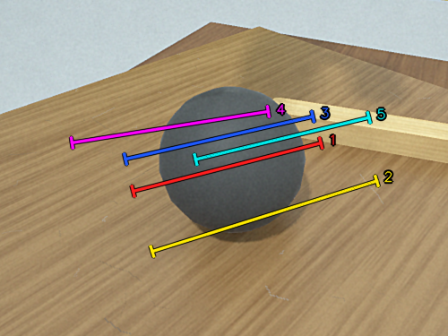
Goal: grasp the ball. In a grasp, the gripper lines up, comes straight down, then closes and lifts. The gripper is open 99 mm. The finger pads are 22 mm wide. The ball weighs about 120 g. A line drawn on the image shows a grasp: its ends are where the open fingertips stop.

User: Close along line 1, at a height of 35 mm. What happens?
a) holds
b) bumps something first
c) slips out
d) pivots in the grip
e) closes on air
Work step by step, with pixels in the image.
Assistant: Open fingertips: [133, 191] and [320, 143]
Way in: clear.
The fingers overlap it by 37 mm from their tips.
Width at the pads: 71 mm
Once gripped, the pads press on it head-on.
Weight: about 120 g
Center of mass: [233, 161], 2 mm horizontally from the middle of where it's gripped
The pads can hold that.
Answer: a
